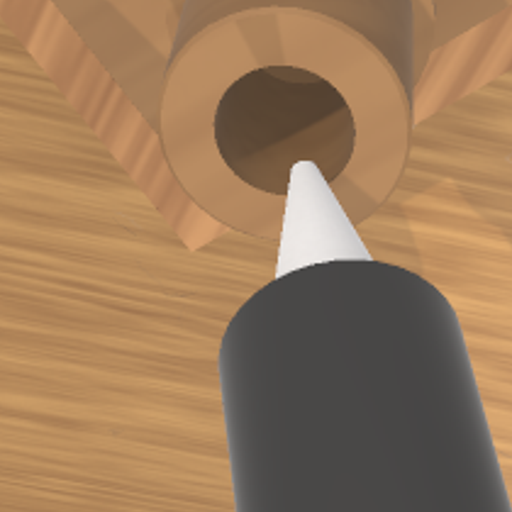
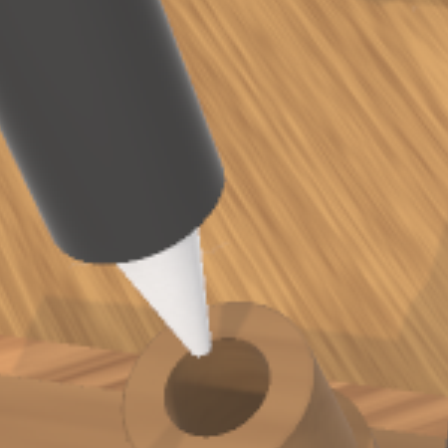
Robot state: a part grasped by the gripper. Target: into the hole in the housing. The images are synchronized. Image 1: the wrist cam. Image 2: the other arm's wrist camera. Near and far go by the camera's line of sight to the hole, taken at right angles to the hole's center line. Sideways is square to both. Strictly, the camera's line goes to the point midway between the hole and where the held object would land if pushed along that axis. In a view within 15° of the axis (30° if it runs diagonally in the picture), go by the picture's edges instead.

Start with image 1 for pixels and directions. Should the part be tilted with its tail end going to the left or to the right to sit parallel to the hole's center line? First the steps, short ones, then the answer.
Leading end at [304, 171]
30 mm back along its center line: [354, 421]
If it were straight, that would be at [280, 381]
The difference has a component of 80.0 px to the right
At about 14.69 px/mm, that's 80.0 / 14.69 = 5.4 mm
Its tail end leans asin(5.4 / 30) = 10° that way, so its leading end points to the left
So: left
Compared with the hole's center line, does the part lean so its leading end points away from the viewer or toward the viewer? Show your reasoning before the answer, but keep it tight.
Leading end at [304, 171]
30 mm back along its center line: [354, 421]
If it were straight, that would be at [280, 381]
The difference has a component of 34.5 px away from the viewer
At about 11.93 px/mm, that's 34.5 / 11.93 = 2.9 mm
Its tail end leans asin(2.9 / 30) = 6° that way, so its leading end points toward the viewer
So: toward
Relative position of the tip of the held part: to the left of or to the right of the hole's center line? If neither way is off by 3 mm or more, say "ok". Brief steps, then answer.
Leading end at [304, 171], hole at [284, 132]
Gap along the axis ≈ 5.0 mm
Pushed straight in, it lands at [307, 143]
Its miss has a component of 24.1 px to the right
Scale that way ≈ 12.07 px/mm
Offset = 24.1 / 12.07 = 2.0 mm
So: ok
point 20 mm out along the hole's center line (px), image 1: [267, 254]
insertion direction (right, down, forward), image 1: [-0.02, -0.64, 0.77]
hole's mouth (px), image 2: [217, 386]
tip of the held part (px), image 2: [201, 348]
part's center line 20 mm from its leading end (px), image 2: [146, 220]
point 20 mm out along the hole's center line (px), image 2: [162, 295]
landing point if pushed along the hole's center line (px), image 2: [214, 369]
